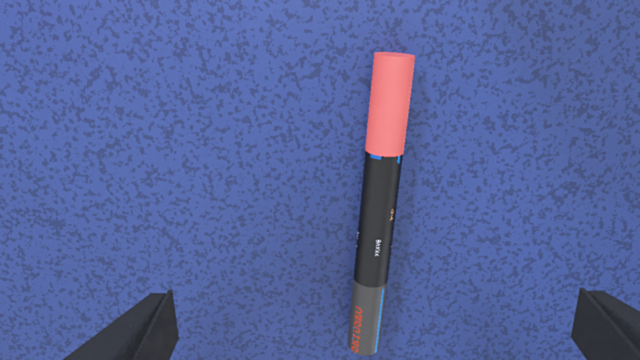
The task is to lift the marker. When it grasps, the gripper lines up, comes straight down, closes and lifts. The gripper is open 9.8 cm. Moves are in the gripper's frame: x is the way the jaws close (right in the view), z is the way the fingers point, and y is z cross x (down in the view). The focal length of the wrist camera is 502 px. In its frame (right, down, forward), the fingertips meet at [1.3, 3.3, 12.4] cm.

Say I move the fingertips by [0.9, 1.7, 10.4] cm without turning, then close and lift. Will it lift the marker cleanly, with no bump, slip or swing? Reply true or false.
true
